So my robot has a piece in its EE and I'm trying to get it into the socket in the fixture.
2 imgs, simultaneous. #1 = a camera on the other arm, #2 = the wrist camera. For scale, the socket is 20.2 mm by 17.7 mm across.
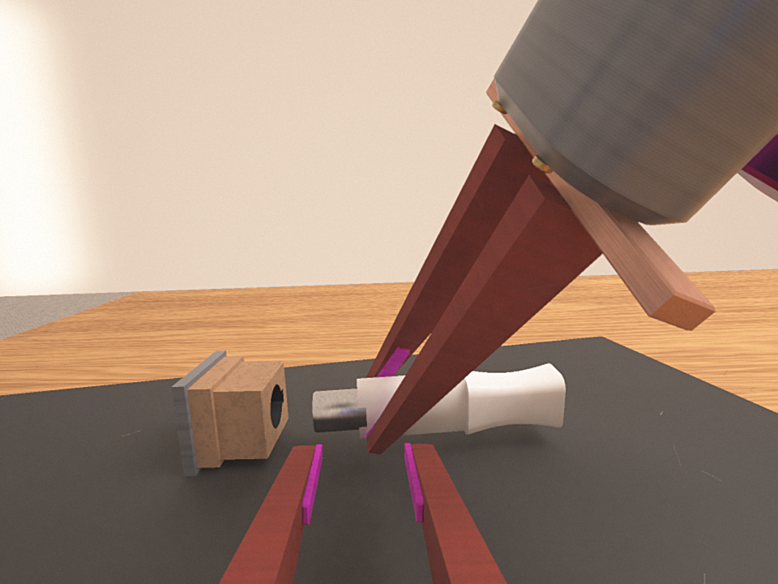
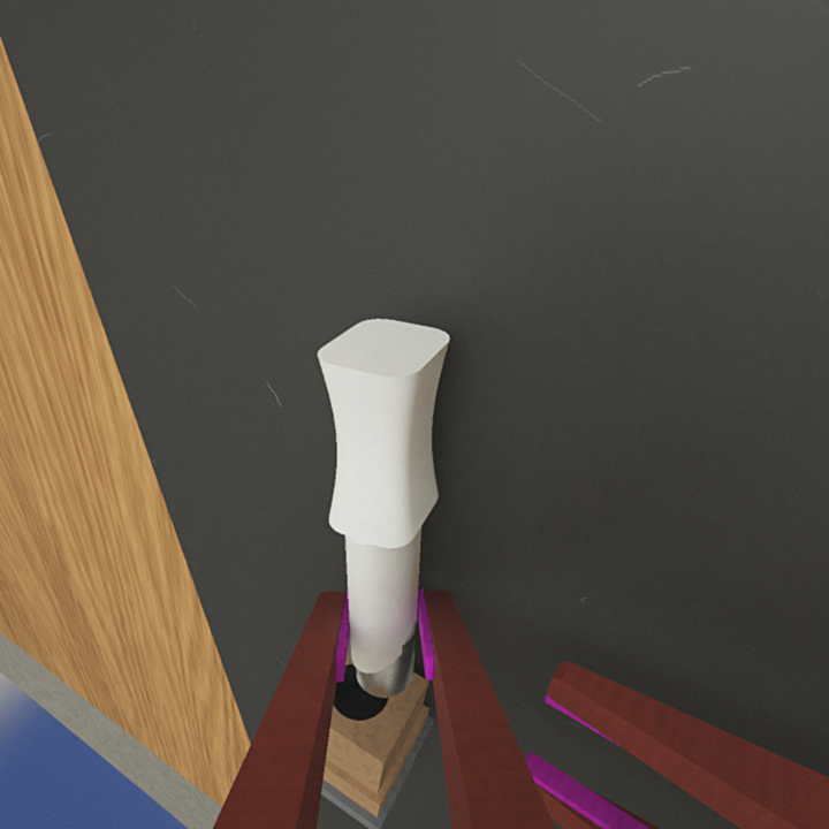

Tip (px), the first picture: (314, 412)
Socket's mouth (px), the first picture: (276, 406)
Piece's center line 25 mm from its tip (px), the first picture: (378, 407)
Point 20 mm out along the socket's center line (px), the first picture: (325, 404)
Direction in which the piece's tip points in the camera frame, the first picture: [-1.00, 0.05, -0.07]
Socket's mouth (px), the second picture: (360, 689)
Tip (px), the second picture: (384, 671)
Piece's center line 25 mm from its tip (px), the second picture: (385, 610)
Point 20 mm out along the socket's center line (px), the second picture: (365, 651)
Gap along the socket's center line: 17.0 mm
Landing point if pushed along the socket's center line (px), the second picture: (379, 703)
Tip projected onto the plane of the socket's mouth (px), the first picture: (271, 413)

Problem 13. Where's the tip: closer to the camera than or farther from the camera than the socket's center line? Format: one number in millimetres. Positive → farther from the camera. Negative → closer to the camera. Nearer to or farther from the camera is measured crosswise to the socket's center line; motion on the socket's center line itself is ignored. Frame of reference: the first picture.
-6.4

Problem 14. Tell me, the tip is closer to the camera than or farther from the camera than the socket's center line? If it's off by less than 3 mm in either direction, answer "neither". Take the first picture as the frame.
Closer

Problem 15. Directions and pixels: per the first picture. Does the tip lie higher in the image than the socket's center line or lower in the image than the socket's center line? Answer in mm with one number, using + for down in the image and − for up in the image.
2.6

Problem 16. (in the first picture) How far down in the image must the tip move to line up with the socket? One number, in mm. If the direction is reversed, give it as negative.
-2.6

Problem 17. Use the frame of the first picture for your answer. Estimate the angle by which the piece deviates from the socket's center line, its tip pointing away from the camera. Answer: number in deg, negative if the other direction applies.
-5.5

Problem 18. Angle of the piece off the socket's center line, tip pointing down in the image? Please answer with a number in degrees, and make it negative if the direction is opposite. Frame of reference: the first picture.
2.6

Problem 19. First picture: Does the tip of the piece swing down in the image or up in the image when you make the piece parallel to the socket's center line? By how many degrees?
2.6 deg up

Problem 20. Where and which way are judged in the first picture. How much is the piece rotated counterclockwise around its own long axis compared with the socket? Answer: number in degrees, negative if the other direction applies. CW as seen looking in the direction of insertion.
4.4

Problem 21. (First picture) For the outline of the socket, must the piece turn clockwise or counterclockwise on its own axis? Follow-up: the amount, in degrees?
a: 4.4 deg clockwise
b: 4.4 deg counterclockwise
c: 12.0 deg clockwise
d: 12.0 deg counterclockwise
a

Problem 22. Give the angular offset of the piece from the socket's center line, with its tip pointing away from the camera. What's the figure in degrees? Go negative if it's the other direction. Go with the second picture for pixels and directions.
-2.5

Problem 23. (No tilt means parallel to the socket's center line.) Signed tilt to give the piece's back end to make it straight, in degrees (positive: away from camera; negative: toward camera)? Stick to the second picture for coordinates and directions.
-2.5°

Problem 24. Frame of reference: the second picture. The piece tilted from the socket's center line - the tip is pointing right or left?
Right

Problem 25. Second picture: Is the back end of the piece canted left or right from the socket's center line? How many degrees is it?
5.6 deg left
